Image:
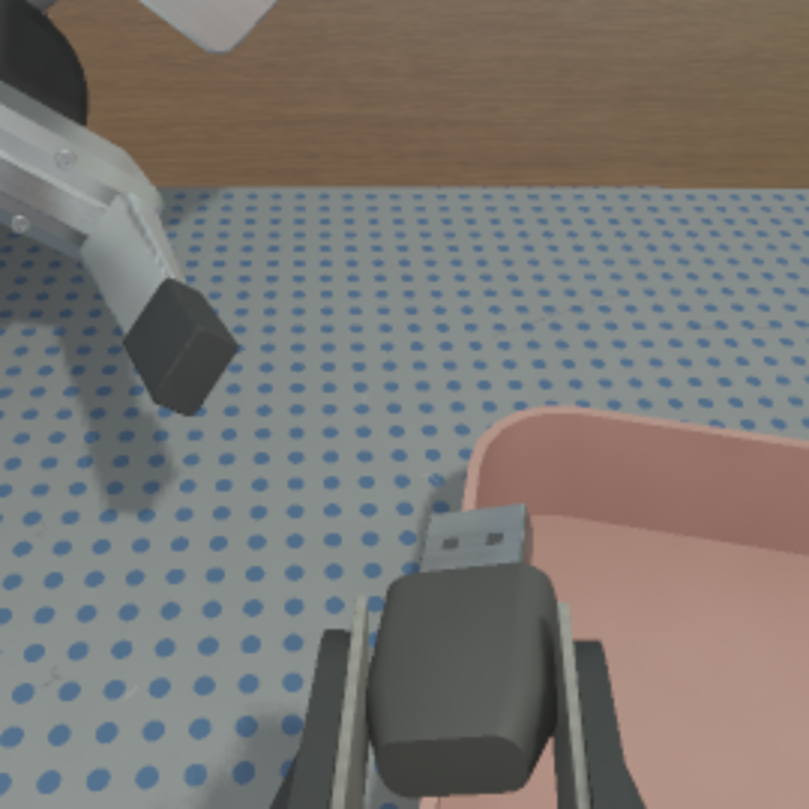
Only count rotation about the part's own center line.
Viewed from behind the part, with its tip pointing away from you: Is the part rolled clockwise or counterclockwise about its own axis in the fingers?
Counterclockwise

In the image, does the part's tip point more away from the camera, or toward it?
Away

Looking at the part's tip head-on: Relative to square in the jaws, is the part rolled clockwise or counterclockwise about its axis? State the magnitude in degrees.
15 degrees clockwise
